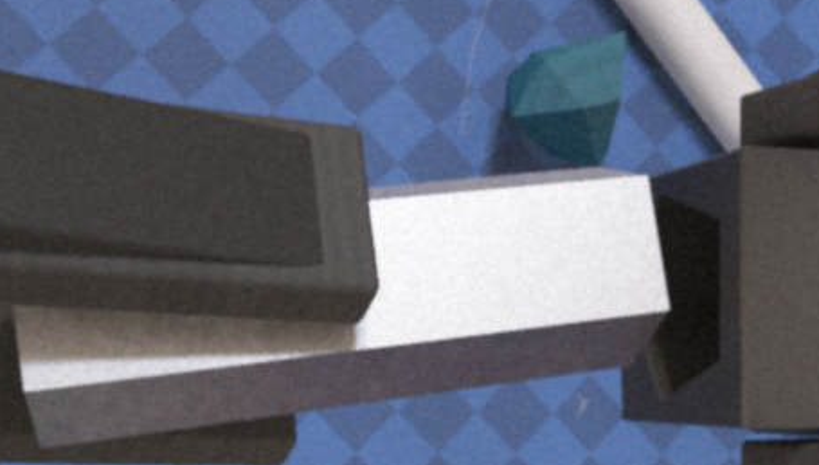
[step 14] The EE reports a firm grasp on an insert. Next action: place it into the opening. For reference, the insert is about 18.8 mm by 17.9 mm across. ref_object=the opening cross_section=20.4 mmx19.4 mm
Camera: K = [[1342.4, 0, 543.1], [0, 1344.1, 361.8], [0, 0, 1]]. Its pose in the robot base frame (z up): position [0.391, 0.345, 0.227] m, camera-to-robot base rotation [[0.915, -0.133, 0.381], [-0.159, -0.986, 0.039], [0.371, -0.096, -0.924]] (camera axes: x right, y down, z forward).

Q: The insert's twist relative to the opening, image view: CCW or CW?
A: CCW

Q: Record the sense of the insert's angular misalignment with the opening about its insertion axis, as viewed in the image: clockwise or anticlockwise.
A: anticlockwise

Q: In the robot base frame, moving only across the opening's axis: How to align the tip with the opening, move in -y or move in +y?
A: -y

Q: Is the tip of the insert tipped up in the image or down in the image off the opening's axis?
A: up

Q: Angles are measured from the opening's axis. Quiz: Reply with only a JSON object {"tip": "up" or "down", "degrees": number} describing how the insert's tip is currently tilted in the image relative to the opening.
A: {"tip": "up", "degrees": 8}

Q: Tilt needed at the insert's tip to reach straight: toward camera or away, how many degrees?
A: Away, 3°

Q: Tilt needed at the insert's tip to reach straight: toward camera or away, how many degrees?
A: Away, 3°

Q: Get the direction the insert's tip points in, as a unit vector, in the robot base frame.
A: [1.00, -0.01, 0.08]

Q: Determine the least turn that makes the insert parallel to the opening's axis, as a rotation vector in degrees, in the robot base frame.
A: [1, 4, -7]

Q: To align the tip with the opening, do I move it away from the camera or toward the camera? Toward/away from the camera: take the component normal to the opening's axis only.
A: away

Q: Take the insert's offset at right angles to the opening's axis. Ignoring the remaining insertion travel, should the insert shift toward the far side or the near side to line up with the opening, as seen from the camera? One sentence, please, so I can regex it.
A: It should shift toward the far side.

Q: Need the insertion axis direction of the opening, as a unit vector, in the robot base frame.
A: [0.99, -0.14, 0.01]

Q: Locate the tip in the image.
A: (625, 260)

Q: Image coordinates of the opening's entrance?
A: (675, 295)

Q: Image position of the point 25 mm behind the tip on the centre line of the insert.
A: (352, 290)

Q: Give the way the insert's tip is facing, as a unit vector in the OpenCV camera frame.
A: [0.94, -0.13, 0.30]

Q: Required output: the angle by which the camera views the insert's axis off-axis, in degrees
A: 68

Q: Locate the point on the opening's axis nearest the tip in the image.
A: (604, 293)

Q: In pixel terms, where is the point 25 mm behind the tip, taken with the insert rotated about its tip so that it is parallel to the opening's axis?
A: (353, 250)

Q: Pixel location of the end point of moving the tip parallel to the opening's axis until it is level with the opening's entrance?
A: (699, 262)
